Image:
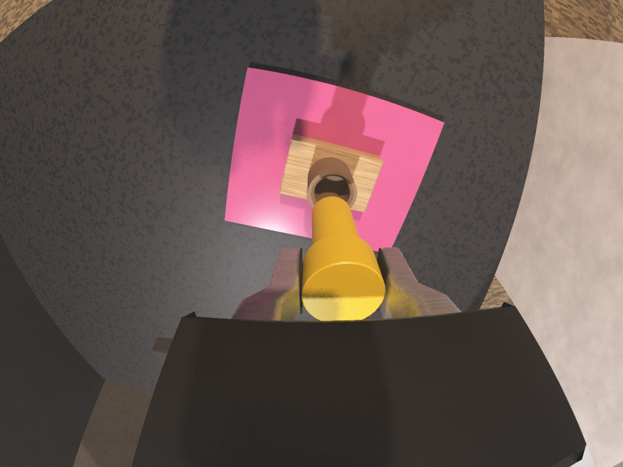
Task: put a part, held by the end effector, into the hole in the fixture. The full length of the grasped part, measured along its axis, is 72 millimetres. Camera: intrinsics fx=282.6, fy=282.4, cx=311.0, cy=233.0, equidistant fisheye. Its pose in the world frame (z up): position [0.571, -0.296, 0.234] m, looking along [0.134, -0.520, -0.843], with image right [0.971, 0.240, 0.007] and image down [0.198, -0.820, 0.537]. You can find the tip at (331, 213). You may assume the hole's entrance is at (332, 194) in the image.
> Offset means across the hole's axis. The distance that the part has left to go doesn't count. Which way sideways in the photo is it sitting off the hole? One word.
left

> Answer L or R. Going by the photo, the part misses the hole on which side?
L

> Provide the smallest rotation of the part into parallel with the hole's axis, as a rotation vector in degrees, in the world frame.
[3, 1, 0]

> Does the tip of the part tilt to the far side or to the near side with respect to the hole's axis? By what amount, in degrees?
far side, 3°

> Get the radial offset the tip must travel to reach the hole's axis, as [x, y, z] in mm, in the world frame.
[1.1, 4.0, 0.0]

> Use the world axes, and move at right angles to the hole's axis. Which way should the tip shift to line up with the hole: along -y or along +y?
+y

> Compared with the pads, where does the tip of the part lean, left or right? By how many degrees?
0°

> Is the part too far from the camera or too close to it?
Too far from the camera, by 3.2 mm.
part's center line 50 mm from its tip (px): (339, 262)
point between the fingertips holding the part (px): (339, 269)
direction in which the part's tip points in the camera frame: [-0.01, -0.49, 0.87]
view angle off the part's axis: 26°
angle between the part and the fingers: 3°
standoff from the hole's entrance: 19.0 mm
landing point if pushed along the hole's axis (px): (329, 199)
